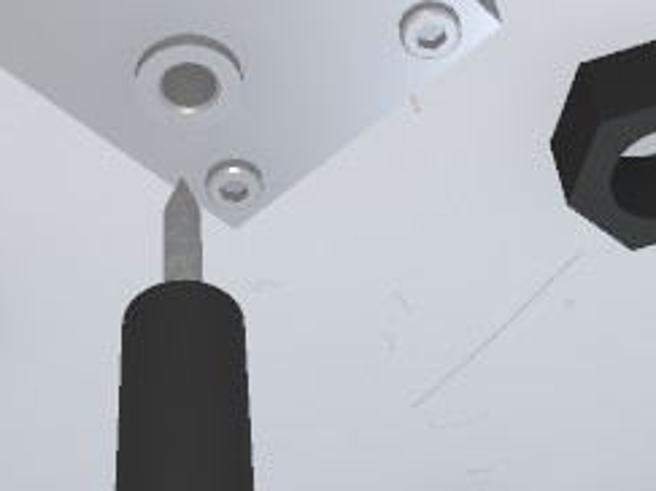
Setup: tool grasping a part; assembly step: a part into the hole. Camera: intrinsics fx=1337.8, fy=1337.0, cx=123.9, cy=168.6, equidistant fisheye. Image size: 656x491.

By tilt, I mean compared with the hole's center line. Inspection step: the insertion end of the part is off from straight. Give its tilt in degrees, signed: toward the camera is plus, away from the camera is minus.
-5°
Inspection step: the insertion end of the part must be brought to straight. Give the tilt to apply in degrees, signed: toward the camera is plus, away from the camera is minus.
5°
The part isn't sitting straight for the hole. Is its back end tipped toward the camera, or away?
Toward
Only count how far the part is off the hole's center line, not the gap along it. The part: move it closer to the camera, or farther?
Closer
